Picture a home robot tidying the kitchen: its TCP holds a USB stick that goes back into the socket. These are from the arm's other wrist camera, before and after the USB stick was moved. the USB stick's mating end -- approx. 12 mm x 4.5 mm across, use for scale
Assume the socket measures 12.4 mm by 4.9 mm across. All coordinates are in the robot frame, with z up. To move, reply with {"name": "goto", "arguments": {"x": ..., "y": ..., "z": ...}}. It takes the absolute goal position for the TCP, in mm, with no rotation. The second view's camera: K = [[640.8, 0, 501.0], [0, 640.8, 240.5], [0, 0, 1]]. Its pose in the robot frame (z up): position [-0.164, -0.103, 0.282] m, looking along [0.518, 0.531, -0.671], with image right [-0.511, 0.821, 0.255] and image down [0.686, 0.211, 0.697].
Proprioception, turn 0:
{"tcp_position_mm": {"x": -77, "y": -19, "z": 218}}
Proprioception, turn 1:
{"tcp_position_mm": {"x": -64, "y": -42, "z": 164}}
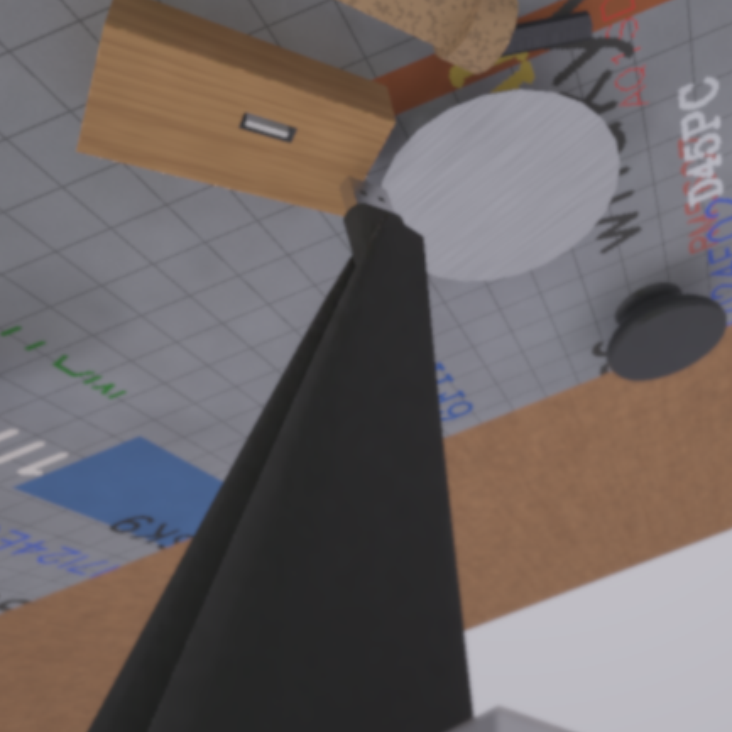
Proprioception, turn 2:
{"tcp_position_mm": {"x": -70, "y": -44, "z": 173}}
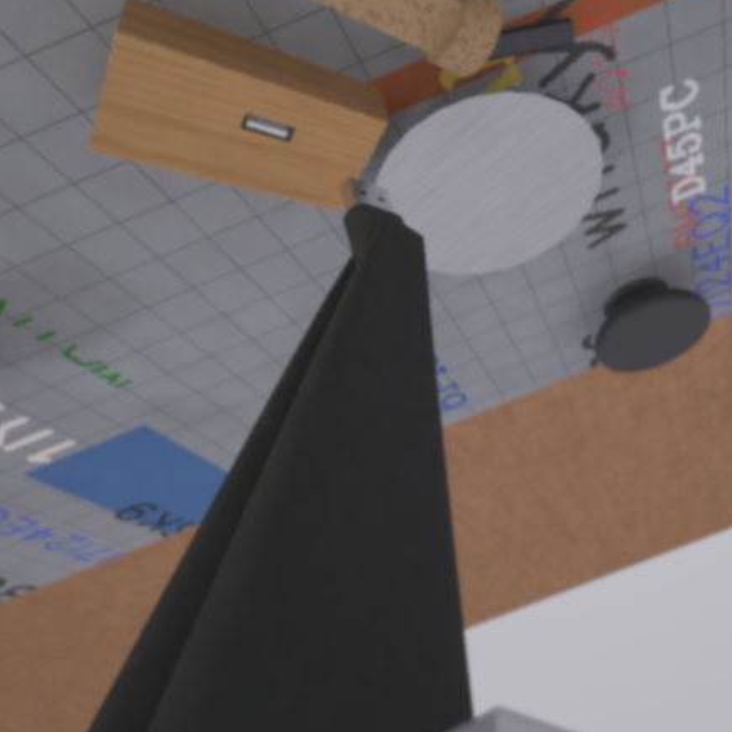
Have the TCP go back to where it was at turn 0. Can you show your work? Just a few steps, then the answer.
Now at {"x": -70, "y": -44, "z": 173}
Move by {"x": -7, "y": 25, "z": 45}
x: -70 - 7 = -77
y: -44 + 25 = -19
z: 173 + 45 = 218
Answer: {"name": "goto", "arguments": {"x": -77, "y": -19, "z": 218}}
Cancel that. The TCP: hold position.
{"name": "goto", "arguments": {"x": -70, "y": -44, "z": 173}}
